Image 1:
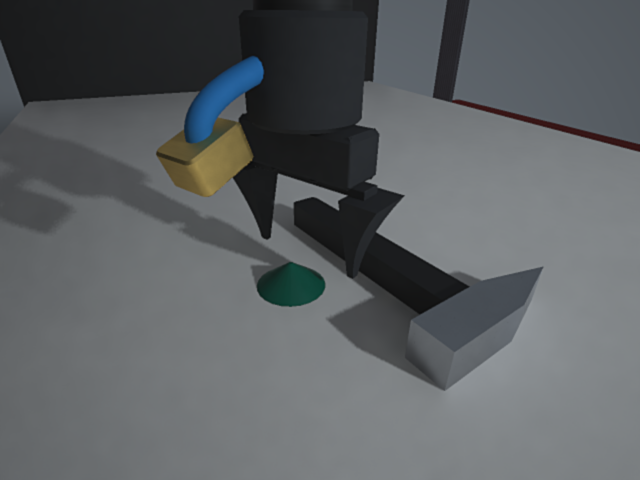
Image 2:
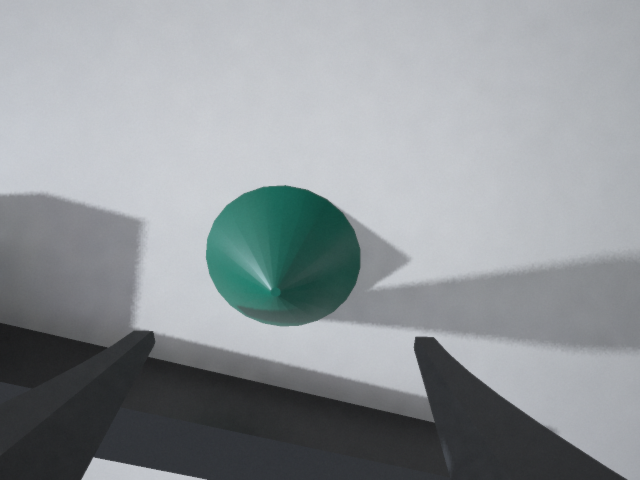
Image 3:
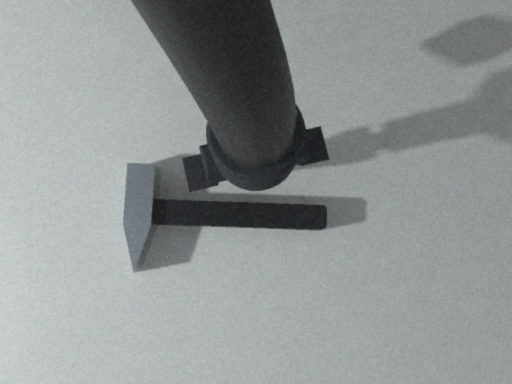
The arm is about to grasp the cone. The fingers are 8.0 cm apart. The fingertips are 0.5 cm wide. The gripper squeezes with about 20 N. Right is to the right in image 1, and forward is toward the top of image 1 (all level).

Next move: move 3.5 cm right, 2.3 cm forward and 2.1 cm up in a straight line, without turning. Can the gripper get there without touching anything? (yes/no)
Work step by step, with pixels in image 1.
Path of the gripper's tip: [305, 255] to [350, 217]
Height above the table: 1.5 cm to 3.7 cm
Nothing is in the way.
Answer: yes
